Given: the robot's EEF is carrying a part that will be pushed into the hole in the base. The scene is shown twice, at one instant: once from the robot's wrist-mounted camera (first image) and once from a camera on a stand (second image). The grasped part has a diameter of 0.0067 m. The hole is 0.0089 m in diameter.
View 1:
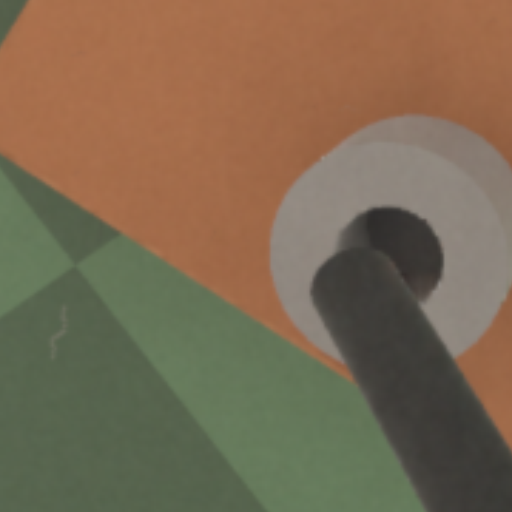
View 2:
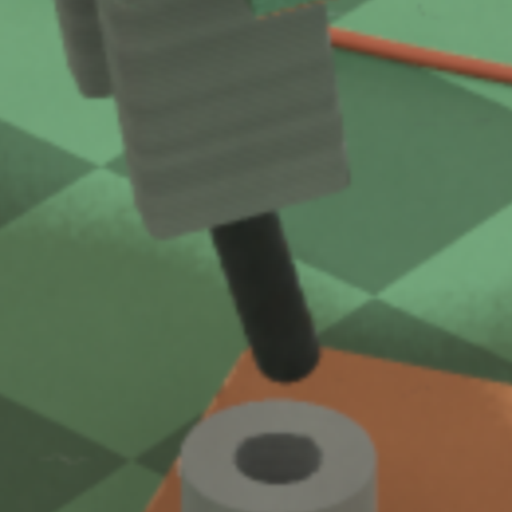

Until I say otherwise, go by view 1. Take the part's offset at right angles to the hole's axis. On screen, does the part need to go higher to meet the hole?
No
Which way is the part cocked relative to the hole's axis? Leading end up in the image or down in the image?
Up
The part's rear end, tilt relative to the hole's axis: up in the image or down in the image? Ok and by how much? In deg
16° down
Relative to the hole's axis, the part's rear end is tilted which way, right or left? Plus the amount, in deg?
27° right
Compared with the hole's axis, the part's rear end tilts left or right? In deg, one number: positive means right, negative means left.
27
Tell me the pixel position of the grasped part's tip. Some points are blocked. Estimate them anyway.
(354, 286)
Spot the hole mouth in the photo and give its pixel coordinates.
(389, 259)
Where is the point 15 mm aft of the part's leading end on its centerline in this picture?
(414, 388)
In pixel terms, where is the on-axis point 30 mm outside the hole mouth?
(298, 367)
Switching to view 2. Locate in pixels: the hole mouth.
(278, 456)
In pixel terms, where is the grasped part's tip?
(287, 352)
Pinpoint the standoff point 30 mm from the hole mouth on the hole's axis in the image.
(276, 206)
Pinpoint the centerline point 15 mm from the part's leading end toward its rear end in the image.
(266, 289)
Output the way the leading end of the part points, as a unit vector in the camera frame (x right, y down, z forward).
[0.06, 0.34, 0.94]
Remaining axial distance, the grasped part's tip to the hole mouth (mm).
12.5 mm
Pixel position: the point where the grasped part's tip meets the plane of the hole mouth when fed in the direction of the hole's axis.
(287, 454)
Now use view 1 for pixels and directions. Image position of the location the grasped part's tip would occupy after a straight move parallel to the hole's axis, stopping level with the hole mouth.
(387, 247)
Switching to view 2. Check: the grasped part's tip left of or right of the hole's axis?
Right
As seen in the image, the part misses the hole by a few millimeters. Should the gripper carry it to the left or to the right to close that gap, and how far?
To the left, 1.0 mm
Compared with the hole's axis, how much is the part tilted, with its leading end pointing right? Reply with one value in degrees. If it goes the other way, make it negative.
8
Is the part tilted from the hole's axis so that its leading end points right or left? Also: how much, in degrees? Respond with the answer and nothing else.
8° right
